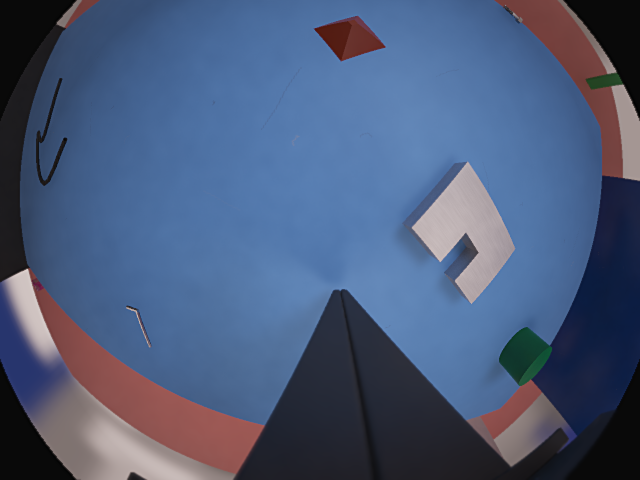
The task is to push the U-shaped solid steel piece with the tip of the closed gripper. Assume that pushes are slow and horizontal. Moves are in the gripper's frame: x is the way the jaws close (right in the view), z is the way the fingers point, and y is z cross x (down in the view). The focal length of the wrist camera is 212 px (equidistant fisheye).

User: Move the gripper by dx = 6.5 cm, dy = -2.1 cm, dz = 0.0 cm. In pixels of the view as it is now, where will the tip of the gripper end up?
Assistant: [452, 252]

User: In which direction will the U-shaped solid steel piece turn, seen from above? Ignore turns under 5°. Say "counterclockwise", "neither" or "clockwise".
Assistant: neither
